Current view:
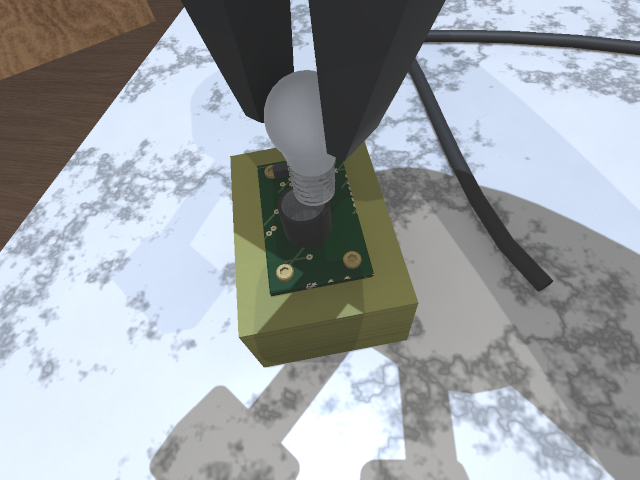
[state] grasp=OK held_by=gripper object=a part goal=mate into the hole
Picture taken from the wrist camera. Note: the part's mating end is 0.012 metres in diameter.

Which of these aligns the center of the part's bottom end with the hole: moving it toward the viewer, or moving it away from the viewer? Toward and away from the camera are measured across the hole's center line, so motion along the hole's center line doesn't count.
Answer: Away
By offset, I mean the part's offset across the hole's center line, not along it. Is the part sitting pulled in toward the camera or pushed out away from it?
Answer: Pulled in toward the camera, 2.2 mm.
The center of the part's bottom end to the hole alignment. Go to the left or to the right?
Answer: Left
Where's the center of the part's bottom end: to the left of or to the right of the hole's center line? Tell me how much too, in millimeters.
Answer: Right, 3.9 mm
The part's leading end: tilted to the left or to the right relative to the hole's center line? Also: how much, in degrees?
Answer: Left, 3°
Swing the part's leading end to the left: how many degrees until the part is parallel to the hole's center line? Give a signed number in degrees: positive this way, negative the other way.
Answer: -3
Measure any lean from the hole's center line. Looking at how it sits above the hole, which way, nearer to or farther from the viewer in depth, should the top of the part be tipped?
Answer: Toward the viewer
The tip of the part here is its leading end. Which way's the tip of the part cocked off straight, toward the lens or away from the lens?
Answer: Toward
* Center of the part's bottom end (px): (314, 191)
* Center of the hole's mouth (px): (303, 203)
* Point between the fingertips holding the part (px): (310, 125)
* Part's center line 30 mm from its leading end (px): (305, 97)
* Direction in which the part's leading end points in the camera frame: [0.05, 0.58, 0.82]
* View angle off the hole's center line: 39°
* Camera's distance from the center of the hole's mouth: 11.5 cm
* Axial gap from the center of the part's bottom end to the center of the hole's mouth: 7.0 mm
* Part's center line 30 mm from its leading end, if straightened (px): (299, 101)
